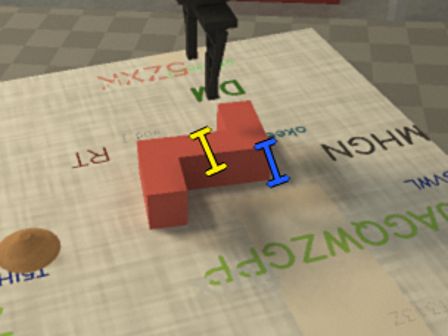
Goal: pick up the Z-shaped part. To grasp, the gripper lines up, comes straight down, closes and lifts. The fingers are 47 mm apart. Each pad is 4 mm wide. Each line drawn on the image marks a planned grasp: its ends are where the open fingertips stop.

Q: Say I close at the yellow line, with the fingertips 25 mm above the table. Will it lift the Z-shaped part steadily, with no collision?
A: Yes.
